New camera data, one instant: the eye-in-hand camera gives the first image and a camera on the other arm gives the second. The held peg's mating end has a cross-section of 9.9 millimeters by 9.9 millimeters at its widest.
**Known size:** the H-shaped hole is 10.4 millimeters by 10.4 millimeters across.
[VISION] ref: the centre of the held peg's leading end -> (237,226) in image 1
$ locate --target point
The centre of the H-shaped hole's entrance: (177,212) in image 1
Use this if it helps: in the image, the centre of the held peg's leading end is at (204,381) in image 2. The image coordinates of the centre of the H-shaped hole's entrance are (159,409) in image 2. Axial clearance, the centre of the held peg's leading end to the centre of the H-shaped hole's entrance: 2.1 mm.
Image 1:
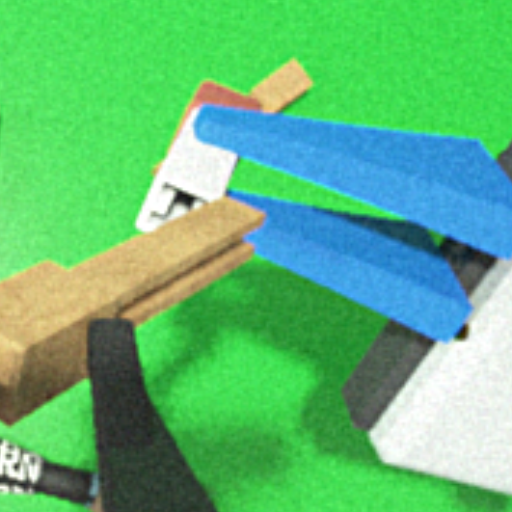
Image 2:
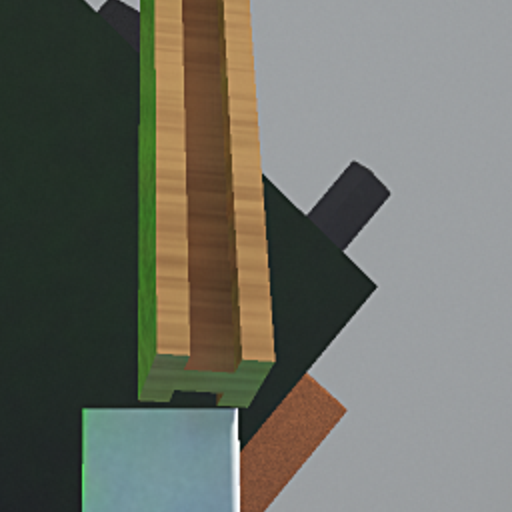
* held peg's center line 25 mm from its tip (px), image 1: (174,260)
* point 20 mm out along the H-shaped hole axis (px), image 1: (158,256)
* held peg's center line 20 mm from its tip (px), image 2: (198,182)
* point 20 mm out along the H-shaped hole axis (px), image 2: (158,200)
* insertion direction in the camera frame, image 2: [0.00, 0.96, -0.29]
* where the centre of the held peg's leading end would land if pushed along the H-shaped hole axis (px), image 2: (204,407)
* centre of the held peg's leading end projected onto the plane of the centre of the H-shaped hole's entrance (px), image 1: (238,221)
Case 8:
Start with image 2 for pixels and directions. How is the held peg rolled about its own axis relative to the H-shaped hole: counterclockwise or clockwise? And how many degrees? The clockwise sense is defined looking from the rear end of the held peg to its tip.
counterclockwise, 9 degrees
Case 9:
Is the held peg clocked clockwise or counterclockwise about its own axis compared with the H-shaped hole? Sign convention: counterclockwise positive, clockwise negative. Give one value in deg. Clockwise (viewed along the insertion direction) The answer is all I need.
9
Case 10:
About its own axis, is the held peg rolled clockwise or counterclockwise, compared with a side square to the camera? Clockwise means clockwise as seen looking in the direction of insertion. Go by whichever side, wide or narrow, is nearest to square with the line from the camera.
counterclockwise
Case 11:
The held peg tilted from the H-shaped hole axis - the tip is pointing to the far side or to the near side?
near side
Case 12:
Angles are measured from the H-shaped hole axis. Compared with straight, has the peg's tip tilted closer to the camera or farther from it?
Closer to the camera.
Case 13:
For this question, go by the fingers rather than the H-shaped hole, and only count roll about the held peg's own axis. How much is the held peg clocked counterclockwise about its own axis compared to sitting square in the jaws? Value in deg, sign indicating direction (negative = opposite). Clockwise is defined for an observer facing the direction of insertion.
-12
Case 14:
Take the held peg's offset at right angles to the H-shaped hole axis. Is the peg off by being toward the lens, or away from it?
Toward the lens, 11.8 mm.
